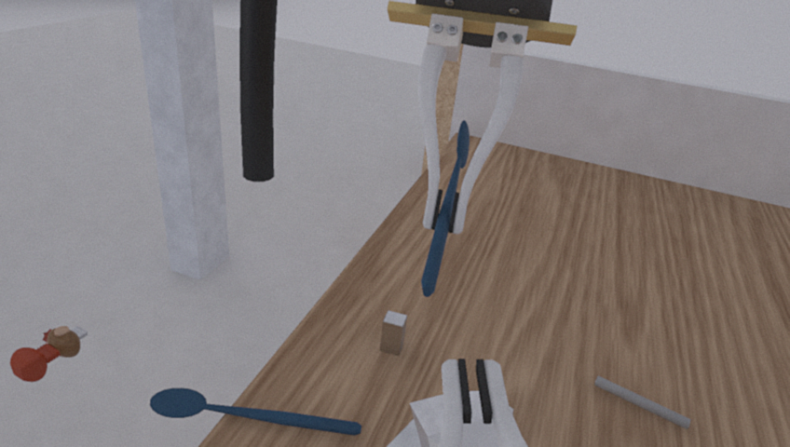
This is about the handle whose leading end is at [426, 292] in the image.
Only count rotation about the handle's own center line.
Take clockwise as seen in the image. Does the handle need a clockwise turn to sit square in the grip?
Yes
